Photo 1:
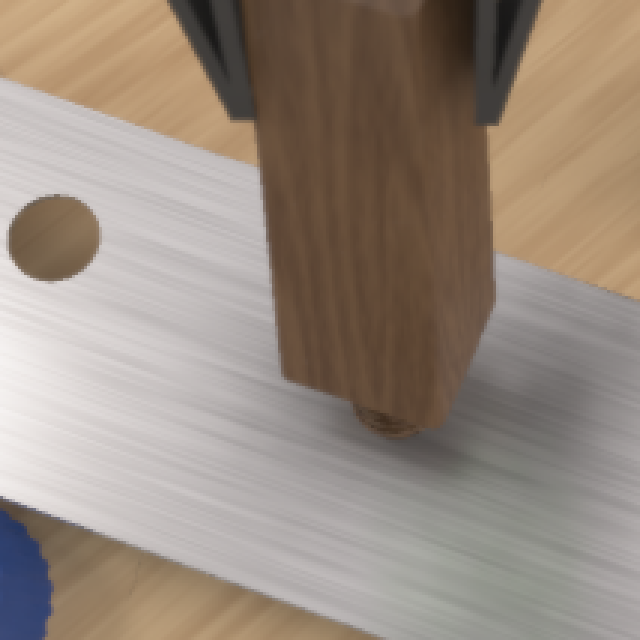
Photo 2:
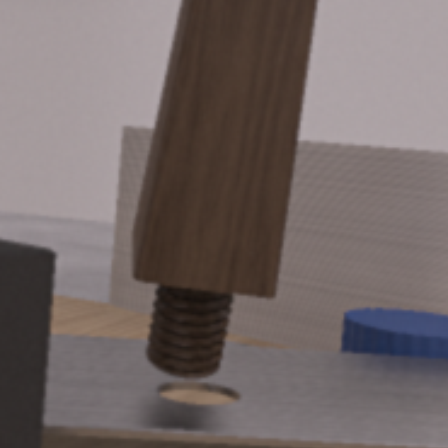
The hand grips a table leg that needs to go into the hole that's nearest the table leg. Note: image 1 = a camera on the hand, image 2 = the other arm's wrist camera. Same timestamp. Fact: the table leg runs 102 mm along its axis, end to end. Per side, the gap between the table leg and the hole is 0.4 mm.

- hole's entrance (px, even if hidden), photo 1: x=398, y=361
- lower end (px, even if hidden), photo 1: x=396, y=399
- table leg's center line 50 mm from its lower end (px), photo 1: x=382, y=228
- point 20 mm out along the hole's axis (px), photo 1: x=390, y=328
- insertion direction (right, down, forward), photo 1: [-0.03, 0.22, 0.98]
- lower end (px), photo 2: x=182, y=360
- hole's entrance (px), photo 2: x=198, y=392
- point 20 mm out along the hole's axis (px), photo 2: x=206, y=291
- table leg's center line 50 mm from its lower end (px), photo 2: x=224, y=125
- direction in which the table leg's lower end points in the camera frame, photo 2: [-0.16, 0.95, 0.27]
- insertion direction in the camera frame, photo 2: [-0.08, 1.00, 0.03]
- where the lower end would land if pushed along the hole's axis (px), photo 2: x=181, y=381
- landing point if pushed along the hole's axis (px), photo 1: x=397, y=405

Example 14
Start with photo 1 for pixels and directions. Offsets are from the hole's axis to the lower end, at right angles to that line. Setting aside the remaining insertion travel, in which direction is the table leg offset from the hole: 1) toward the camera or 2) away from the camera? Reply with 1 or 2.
1

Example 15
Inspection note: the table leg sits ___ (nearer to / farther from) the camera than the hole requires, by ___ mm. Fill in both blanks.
Nearer to, 7.8 mm

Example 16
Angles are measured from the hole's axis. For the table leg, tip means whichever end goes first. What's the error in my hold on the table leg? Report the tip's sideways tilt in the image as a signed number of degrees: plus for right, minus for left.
-5.9°

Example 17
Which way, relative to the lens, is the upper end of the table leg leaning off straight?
Away from the lens

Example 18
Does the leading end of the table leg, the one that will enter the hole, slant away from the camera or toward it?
toward
